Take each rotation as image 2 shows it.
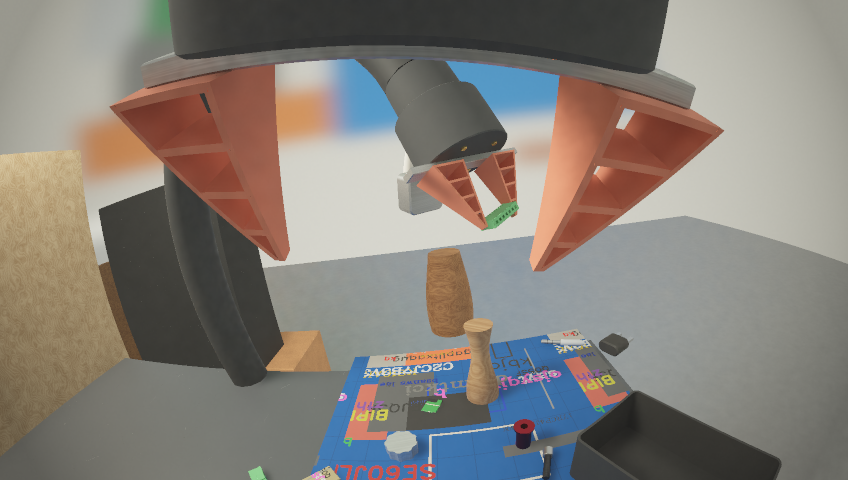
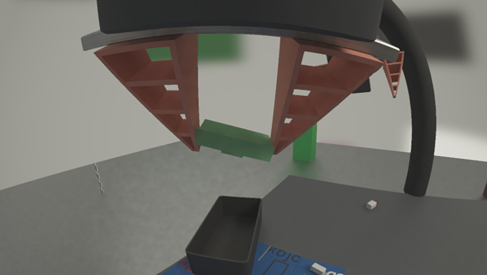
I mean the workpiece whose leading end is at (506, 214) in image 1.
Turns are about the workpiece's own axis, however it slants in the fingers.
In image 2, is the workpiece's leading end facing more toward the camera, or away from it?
Away

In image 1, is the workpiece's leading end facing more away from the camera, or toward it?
Toward

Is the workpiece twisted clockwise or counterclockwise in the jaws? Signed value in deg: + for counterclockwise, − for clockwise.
-13
